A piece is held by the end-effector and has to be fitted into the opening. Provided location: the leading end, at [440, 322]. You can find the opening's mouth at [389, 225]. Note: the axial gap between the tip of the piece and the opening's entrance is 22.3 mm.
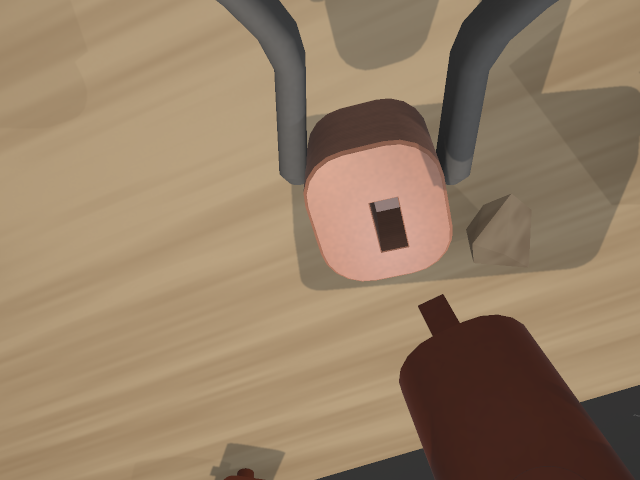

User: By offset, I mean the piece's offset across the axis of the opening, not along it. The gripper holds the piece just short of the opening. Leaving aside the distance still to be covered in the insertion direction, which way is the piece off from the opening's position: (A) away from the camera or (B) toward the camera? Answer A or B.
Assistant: B

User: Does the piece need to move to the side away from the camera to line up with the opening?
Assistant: Yes

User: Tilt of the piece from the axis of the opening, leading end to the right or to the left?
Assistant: left

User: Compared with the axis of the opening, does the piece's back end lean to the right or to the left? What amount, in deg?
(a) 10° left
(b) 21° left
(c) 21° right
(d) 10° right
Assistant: d

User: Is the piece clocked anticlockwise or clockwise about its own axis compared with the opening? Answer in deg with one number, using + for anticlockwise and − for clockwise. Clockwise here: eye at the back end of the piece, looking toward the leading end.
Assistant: 10

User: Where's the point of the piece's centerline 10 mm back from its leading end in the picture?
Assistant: [476, 389]

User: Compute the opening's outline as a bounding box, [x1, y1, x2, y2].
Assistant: [369, 197, 408, 252]

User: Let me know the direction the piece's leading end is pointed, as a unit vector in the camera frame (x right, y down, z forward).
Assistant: [-0.16, -0.51, 0.84]

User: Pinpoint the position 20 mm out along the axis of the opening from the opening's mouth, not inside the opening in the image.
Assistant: [404, 319]

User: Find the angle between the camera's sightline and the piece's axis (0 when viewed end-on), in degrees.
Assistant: 44

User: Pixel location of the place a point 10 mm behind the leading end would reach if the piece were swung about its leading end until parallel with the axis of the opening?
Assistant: [457, 393]

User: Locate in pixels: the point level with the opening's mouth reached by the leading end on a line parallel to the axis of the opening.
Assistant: [415, 215]
